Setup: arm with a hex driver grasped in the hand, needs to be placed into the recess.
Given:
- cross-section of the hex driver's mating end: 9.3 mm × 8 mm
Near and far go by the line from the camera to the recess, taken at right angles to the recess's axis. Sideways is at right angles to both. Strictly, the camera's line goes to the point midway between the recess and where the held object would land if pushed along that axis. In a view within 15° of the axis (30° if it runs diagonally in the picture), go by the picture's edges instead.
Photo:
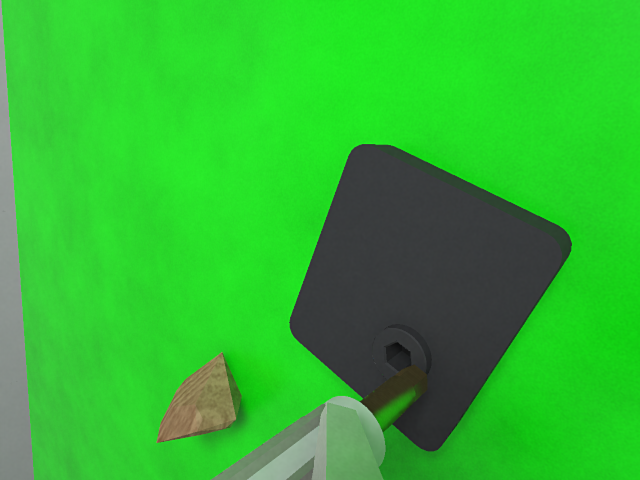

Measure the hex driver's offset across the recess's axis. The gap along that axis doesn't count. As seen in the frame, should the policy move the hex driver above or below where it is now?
Above
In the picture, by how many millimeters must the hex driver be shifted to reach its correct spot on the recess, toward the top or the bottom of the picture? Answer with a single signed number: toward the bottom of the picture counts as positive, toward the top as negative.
-8.0 mm
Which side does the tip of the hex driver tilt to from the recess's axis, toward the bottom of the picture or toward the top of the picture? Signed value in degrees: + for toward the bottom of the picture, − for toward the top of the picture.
1
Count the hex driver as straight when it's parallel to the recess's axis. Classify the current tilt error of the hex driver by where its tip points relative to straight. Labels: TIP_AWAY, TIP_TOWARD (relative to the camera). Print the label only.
TIP_AWAY
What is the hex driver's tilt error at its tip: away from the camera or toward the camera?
The tip is off by 2° away from the camera.
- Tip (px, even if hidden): (415, 378)
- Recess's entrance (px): (397, 357)
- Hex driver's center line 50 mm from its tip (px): (313, 466)
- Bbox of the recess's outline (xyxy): [384, 343, 410, 372]
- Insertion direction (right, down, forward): [0.62, -0.15, 0.77]
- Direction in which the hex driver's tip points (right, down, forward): [0.61, -0.11, 0.78]
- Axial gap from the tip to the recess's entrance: 2.5 mm
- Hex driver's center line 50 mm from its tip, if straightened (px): (311, 474)
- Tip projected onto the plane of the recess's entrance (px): (419, 375)
